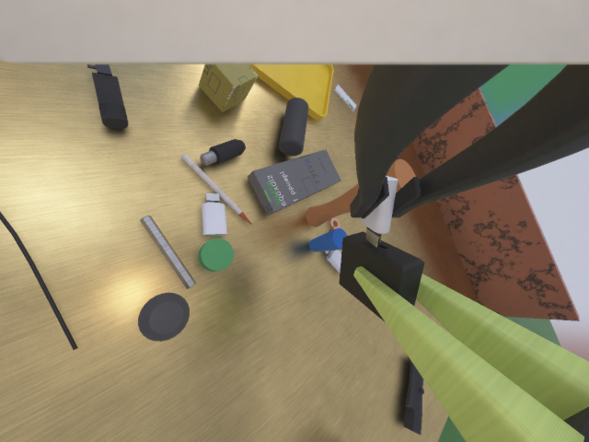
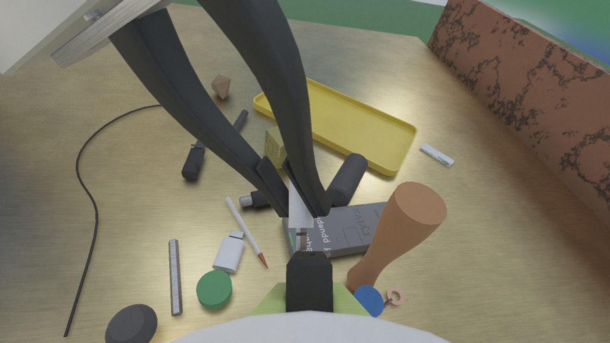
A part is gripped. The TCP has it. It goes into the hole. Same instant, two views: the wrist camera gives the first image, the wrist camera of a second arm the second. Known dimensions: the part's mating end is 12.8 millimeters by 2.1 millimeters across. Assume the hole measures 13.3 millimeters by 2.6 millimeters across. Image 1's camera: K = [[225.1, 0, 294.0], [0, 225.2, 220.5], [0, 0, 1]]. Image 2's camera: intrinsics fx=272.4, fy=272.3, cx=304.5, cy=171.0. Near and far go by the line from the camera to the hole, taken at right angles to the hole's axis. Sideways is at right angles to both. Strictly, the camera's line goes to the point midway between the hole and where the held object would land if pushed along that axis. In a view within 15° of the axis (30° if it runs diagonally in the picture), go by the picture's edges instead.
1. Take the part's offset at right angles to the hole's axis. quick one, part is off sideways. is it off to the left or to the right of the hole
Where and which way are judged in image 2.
to the left
